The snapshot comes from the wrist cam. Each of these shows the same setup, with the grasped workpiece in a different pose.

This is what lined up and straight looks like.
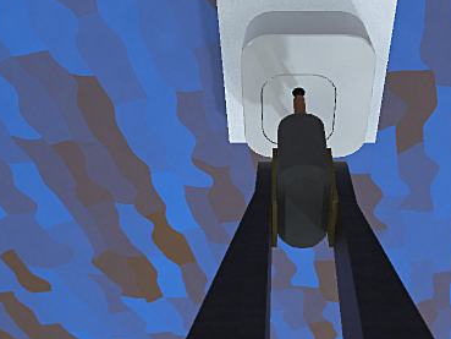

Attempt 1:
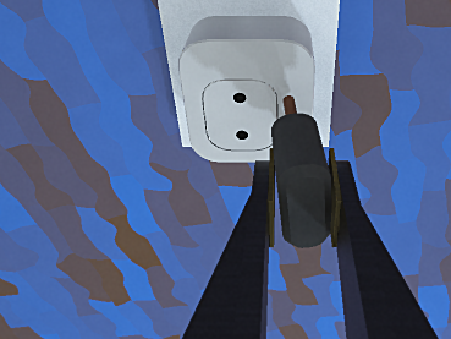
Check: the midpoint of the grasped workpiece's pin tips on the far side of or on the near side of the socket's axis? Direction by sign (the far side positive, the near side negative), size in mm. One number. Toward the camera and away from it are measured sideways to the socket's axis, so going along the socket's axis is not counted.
-2.6
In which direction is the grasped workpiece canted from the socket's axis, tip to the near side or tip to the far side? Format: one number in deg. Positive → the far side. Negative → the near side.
0.7
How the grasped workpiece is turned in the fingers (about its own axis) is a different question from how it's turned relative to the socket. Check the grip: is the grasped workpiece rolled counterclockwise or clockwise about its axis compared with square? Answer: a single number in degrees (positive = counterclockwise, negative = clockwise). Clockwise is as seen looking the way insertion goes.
4.0
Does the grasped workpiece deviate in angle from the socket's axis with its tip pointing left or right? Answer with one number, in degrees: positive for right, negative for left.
-5.8
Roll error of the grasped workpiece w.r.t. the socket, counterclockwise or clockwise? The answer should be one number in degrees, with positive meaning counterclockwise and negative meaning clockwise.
4.0
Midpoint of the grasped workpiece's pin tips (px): (289, 118)

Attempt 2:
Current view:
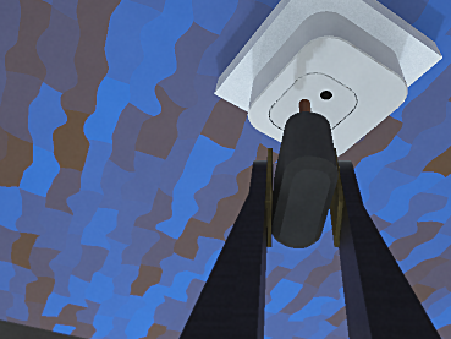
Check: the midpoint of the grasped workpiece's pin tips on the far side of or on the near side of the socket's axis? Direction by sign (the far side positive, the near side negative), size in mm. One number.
-4.3
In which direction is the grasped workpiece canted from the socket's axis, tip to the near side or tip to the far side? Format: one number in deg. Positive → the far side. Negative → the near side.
9.3
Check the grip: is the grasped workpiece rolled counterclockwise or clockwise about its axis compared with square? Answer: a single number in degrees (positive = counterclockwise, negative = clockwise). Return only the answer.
-9.8
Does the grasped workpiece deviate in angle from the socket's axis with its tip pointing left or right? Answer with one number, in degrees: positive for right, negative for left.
-2.0
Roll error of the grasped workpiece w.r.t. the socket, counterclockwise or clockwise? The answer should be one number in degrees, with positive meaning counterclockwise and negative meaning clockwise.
25.9
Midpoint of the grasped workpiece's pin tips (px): (299, 123)

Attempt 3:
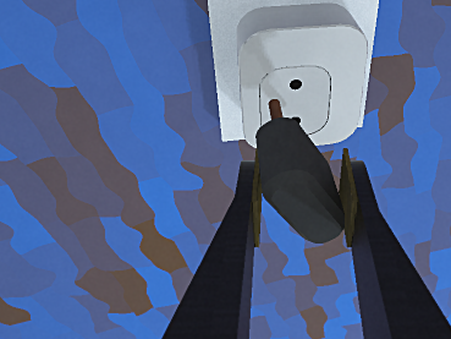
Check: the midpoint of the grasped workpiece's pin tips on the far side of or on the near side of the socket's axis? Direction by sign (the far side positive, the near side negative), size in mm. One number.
-1.1
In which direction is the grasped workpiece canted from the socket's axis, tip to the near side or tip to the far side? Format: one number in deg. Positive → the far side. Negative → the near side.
0.0
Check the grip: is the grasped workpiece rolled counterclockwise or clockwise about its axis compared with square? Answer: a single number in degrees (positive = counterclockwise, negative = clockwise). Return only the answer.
29.5
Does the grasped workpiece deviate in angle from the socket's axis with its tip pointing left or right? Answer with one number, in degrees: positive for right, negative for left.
0.0
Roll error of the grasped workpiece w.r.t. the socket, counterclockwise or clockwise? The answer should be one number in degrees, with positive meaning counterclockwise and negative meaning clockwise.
29.5
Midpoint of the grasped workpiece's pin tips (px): (286, 118)

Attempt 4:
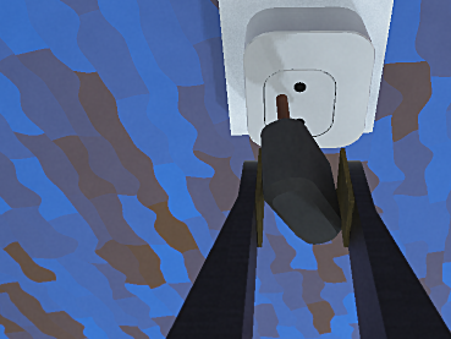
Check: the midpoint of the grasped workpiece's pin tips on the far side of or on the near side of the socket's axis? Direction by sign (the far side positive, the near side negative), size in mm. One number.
-4.1
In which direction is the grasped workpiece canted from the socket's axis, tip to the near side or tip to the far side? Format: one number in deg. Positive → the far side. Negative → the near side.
-4.3
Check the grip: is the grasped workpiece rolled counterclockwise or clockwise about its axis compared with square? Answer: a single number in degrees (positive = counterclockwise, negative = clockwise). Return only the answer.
24.9
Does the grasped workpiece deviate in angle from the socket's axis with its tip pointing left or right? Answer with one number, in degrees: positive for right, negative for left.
-2.8
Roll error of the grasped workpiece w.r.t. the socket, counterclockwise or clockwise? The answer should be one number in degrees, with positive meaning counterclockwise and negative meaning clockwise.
25.2
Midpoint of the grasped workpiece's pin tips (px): (292, 113)
